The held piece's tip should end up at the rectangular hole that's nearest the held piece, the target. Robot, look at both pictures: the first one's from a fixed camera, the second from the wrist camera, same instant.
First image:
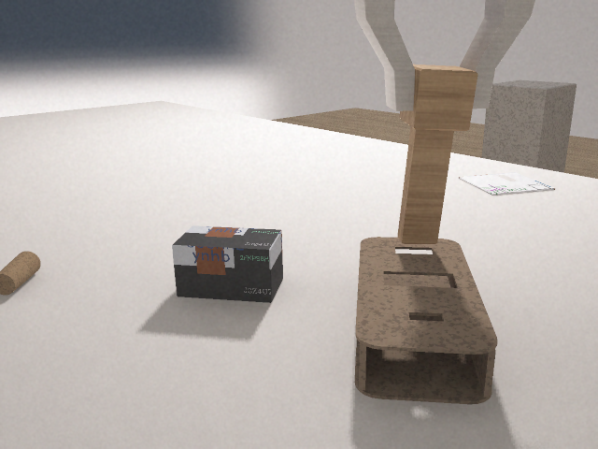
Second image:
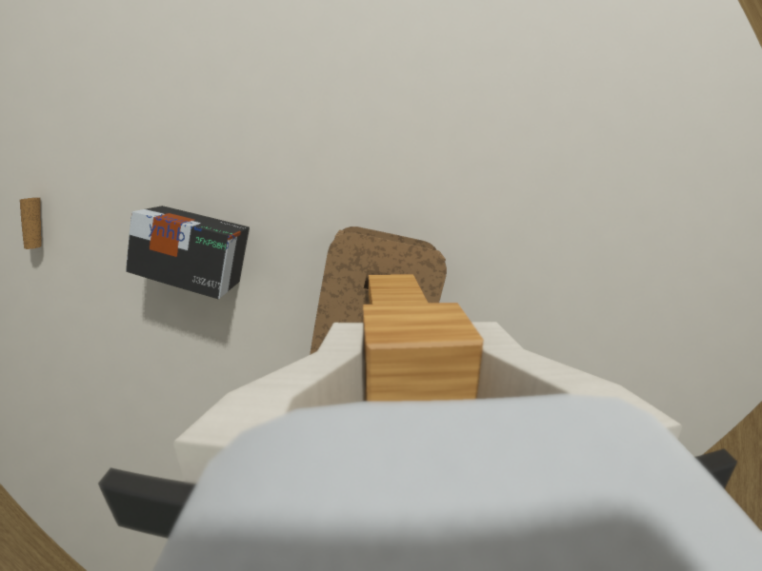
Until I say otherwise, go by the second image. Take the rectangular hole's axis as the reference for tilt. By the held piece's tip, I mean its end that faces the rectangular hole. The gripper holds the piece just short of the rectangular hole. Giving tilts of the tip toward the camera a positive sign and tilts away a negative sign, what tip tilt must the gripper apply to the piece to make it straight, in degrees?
-2.0°
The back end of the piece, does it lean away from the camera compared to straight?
Yes
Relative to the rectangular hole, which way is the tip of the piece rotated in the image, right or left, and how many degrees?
Left, 3.7 degrees
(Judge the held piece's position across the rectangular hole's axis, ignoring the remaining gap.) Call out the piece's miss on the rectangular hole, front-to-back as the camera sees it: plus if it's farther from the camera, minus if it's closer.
-1.0 mm
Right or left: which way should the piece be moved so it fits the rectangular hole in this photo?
left
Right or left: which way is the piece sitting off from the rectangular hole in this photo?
right
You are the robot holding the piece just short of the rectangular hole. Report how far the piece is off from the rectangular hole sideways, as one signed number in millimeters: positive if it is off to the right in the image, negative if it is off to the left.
+2.0 mm
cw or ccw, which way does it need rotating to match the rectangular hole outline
cw
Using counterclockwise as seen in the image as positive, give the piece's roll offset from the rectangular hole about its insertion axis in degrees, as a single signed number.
12.0
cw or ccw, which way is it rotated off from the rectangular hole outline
ccw
